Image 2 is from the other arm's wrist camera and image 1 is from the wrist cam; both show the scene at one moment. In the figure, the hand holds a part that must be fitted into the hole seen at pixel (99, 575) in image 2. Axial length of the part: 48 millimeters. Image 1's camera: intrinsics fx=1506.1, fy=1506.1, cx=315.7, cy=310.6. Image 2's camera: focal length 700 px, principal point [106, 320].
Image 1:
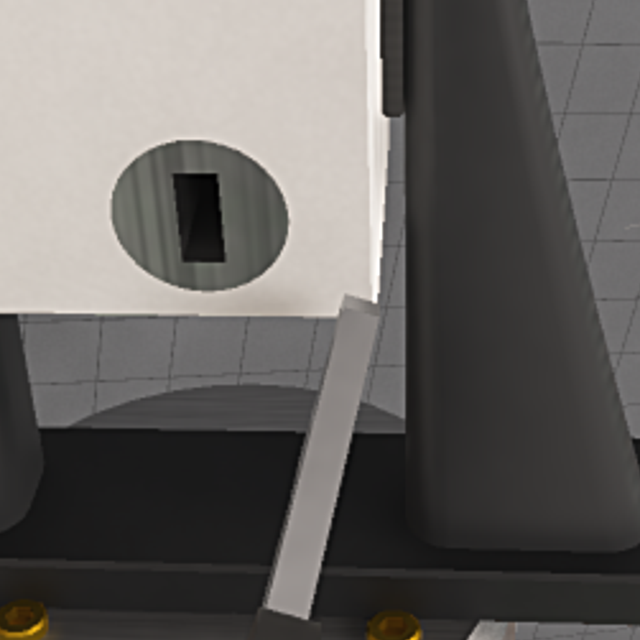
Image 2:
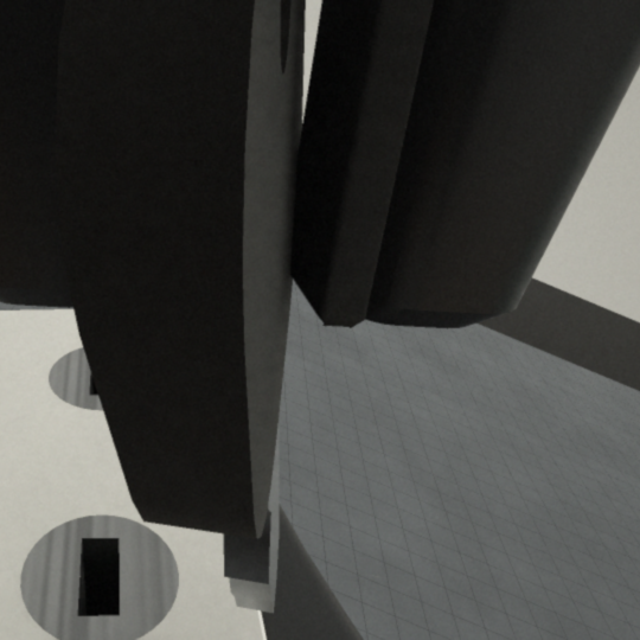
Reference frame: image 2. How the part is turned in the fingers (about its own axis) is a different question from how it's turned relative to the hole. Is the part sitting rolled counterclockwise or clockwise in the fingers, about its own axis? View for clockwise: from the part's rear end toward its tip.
clockwise

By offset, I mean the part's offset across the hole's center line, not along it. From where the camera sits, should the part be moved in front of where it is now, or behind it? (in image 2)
behind

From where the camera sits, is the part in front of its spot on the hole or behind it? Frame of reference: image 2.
in front

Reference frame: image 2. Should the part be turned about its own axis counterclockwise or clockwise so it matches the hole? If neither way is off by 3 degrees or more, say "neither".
counterclockwise

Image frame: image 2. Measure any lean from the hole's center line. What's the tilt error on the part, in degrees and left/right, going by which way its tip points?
7° right

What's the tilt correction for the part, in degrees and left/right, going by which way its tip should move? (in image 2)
7° left

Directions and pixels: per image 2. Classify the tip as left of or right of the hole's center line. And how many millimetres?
right, 12 mm

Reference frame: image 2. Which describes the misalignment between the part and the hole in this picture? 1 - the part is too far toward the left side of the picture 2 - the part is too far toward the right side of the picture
2

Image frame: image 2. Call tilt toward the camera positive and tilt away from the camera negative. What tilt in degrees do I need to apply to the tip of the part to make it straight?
+17°

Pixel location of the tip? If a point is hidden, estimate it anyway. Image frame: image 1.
[359, 306]

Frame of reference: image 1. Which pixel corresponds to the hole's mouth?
[199, 218]

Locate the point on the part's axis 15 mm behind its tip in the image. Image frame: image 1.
[315, 484]

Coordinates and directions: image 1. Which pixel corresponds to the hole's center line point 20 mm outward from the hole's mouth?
[155, 393]

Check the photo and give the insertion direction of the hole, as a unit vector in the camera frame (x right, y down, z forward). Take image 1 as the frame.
[0.07, -0.59, 0.80]

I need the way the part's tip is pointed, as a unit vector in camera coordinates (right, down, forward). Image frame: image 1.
[0.21, -0.78, 0.59]

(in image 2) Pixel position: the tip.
[256, 595]

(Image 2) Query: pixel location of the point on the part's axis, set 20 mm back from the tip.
[247, 448]

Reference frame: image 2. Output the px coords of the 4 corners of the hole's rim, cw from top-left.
[81, 538], [119, 538], [119, 616], [77, 616]

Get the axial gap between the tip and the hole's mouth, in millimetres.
4 mm

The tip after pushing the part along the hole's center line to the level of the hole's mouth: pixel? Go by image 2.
[252, 628]

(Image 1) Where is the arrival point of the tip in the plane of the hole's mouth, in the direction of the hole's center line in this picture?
[362, 276]

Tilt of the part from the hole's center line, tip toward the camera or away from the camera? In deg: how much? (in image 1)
toward, 17 degrees

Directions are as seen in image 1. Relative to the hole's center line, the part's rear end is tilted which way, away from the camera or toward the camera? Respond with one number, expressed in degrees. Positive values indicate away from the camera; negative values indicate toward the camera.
17
